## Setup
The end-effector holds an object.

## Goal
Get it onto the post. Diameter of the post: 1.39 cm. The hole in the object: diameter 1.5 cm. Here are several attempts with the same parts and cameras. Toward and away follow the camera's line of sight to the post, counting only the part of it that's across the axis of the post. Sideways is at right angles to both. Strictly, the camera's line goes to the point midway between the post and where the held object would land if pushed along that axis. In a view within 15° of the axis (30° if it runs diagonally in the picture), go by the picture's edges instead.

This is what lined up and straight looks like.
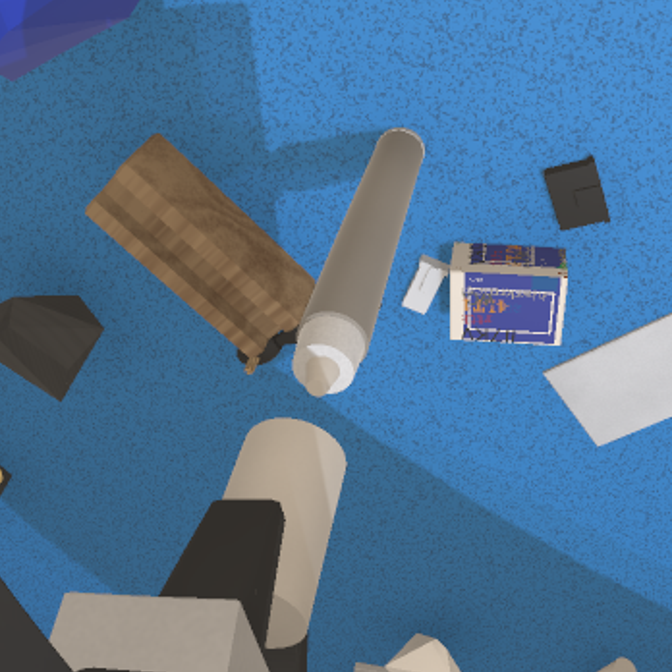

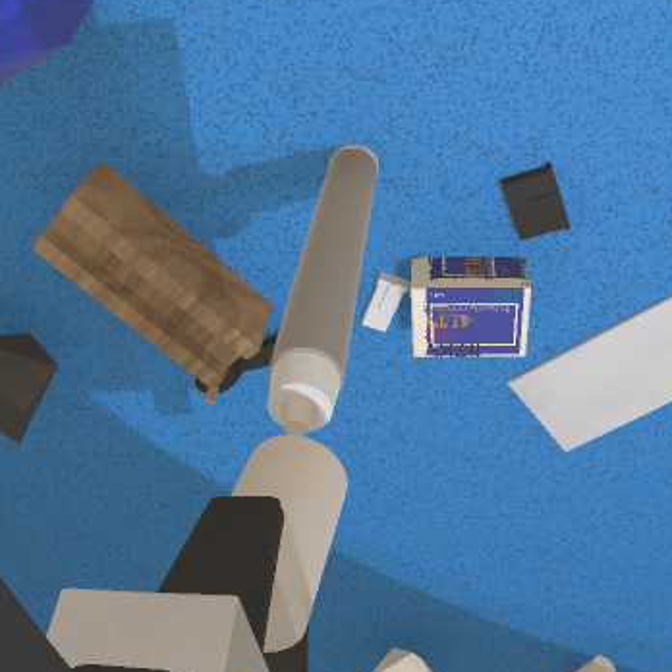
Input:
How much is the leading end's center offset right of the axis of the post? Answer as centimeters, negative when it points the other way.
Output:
0.2
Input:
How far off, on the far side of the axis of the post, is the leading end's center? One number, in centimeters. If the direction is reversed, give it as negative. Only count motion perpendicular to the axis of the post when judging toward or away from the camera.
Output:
0.3
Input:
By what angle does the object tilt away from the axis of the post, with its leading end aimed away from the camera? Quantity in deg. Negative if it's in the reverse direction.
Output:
10
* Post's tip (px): (295, 429)
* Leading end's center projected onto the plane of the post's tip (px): (303, 441)
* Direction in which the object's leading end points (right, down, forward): [0.09, -0.56, 0.82]
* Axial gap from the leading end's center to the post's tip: 0.9 cm

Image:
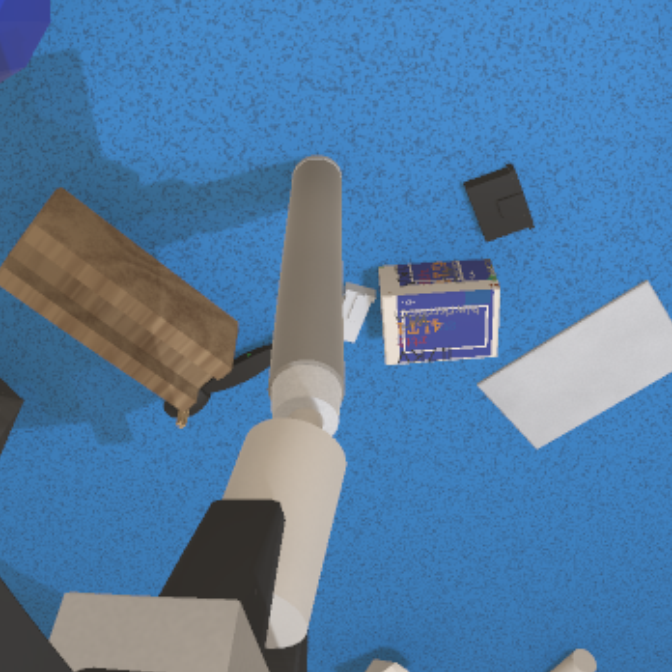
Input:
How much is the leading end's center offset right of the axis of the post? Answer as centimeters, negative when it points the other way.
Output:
-0.2
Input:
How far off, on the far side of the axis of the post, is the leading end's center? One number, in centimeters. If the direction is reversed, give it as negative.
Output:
-0.2
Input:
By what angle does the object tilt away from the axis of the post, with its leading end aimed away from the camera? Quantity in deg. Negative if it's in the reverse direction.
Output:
-3
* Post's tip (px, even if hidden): (304, 443)
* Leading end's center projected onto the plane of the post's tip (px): (295, 434)
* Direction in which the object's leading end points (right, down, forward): [0.10, -0.71, 0.70]
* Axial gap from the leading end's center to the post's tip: 0.5 cm

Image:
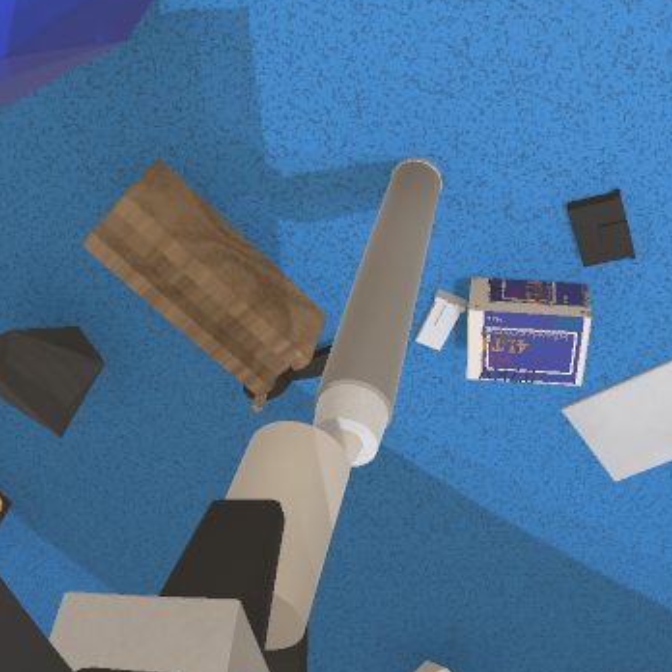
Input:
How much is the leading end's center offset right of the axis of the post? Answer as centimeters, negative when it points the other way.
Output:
-0.7
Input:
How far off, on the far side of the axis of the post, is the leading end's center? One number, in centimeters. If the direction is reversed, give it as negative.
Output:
-0.1
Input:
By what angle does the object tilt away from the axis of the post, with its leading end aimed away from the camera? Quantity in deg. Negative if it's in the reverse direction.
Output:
1
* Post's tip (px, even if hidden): (338, 465)
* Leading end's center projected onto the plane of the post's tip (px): (301, 451)
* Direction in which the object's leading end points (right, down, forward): [0.13, -0.68, 0.72]
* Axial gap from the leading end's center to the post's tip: 0.2 cm

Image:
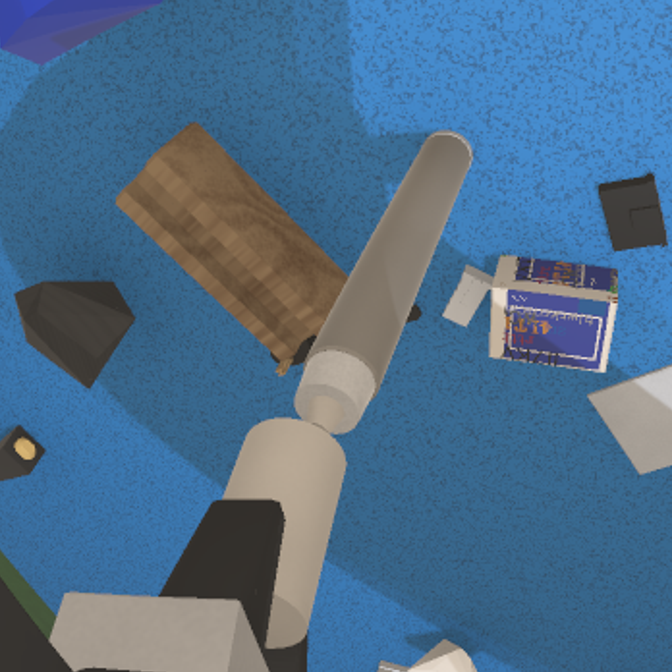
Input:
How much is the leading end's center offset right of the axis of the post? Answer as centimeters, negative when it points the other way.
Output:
-0.2
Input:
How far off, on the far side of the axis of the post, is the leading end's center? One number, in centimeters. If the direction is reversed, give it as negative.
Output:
0.2
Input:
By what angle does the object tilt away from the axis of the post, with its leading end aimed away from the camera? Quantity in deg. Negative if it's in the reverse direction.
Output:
4
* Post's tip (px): (316, 431)
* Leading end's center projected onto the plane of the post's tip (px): (304, 433)
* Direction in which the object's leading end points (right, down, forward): [0.10, -0.71, 0.70]
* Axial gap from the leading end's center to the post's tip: 0.5 cm

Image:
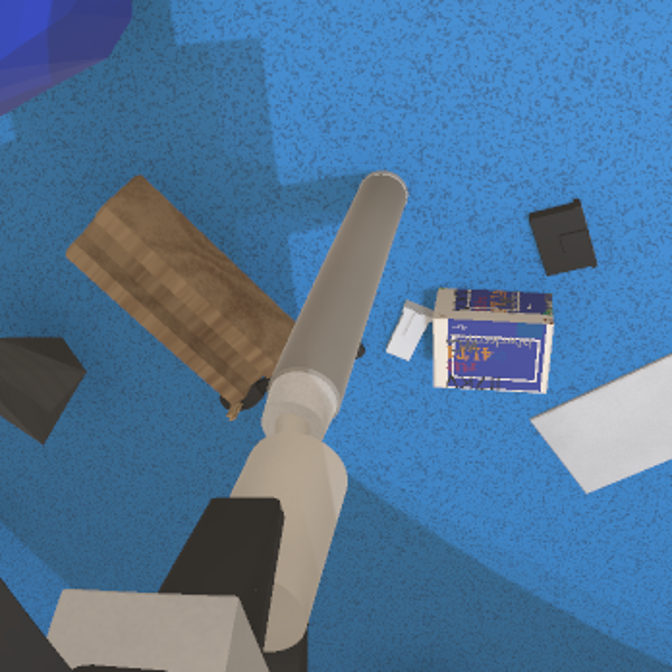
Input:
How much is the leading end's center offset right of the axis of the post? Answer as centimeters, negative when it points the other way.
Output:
0.4
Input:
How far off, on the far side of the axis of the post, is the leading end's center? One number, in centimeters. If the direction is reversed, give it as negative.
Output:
-0.2
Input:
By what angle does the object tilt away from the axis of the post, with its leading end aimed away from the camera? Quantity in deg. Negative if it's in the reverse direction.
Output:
6
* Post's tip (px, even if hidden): (285, 447)
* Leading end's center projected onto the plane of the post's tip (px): (305, 448)
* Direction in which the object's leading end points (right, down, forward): [0.10, -0.58, 0.81]
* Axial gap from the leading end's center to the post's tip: 0.7 cm

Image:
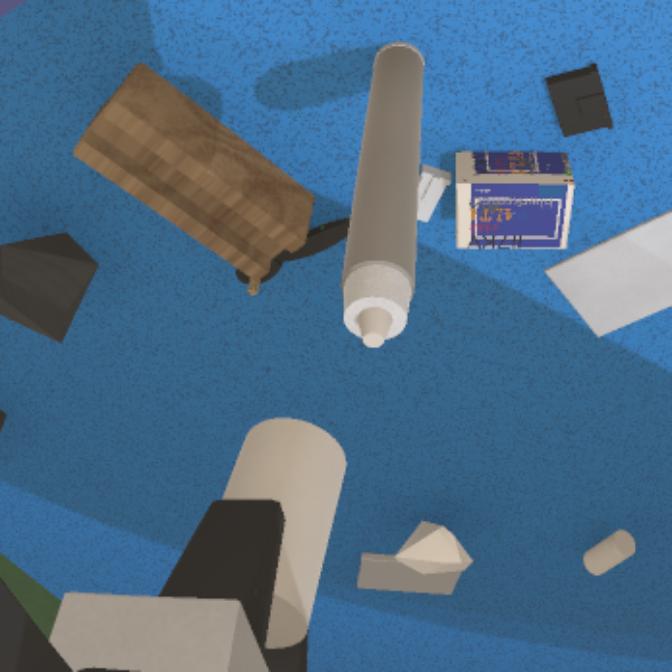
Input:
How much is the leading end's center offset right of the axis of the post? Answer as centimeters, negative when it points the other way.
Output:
-1.2
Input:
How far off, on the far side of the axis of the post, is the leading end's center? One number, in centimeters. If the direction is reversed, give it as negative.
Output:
0.3
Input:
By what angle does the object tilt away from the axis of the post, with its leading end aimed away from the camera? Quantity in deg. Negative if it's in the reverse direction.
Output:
10
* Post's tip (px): (373, 340)
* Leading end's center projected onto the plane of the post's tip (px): (311, 342)
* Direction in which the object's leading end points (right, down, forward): [0.10, -0.71, 0.70]
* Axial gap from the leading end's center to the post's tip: 2.6 cm

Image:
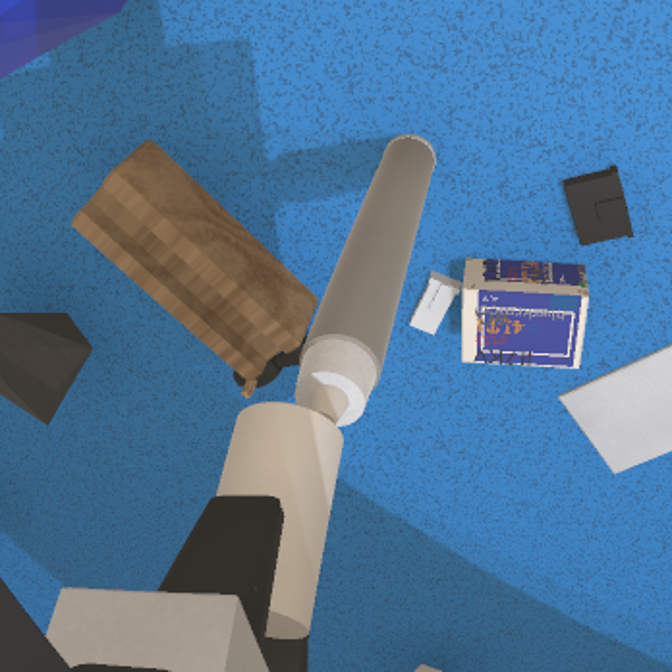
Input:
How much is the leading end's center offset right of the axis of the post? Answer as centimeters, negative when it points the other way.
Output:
-0.5
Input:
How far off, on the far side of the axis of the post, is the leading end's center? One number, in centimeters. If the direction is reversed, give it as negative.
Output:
0.2
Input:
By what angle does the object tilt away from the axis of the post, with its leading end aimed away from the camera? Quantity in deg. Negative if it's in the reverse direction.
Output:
-15
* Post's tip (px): (322, 421)
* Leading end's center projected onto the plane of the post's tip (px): (293, 420)
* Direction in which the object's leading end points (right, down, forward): [0.11, -0.87, 0.49]
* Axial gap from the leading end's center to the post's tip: 0.3 cm
